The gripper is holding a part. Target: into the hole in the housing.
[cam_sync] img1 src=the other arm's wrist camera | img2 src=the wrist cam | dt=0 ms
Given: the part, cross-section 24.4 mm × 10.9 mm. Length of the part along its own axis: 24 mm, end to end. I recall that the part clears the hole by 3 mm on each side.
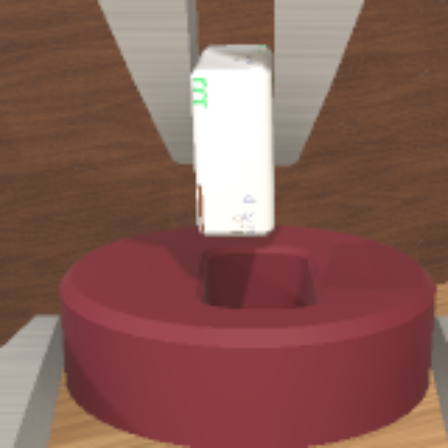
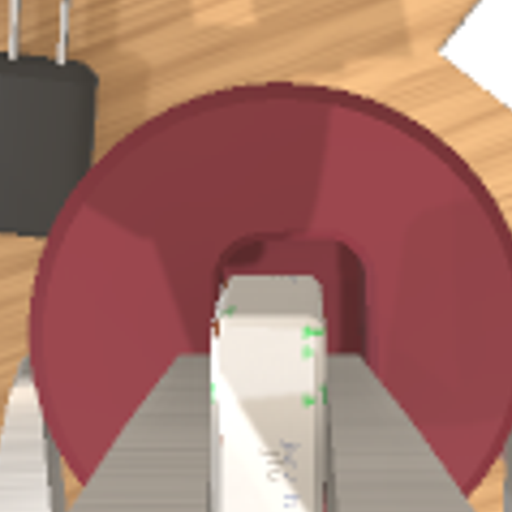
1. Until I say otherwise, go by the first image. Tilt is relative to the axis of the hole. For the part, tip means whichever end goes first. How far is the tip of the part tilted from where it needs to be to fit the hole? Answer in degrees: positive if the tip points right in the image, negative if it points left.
+1.8°
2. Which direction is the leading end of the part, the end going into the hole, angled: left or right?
right
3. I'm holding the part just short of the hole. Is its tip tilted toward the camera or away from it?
Away from the camera.
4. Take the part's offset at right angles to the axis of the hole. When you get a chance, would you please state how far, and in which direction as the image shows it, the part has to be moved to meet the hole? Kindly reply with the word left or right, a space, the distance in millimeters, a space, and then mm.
right 3 mm
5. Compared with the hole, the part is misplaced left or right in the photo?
Left
